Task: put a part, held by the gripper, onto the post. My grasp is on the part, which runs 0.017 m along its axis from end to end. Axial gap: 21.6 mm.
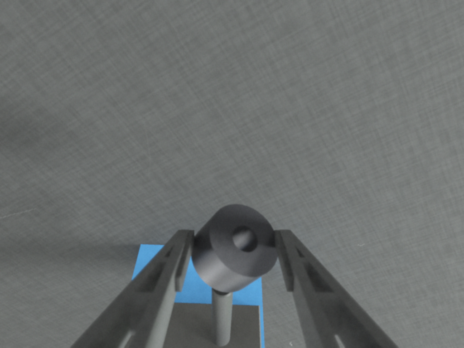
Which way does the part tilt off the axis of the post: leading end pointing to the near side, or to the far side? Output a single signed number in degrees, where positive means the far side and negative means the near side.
14

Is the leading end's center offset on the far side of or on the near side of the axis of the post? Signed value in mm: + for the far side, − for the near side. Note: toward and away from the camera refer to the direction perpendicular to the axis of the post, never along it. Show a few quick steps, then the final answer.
Leading end at x=224, y=256, post at x=222, y=287
Gap along the axis ≈ 21.6 mm
Pushed straight on, it lands at x=222, y=290
Its miss has a component of 2.6 px to the near side
Scale that way ≈ 2.04 px/mm
Offset = 2.6 / 2.04 = 1.3 mm
Answer: -1.3

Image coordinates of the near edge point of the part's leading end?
x=218, y=291

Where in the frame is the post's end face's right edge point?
x=231, y=287

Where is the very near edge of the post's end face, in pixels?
x=222, y=295

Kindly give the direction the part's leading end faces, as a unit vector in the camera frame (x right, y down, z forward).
[-0.46, 0.52, 0.72]

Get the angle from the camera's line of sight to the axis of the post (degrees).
35°

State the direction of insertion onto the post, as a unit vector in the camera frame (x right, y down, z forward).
[-0.04, 0.78, 0.63]

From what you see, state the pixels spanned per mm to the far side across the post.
2.0

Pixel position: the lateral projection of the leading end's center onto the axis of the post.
x=223, y=254
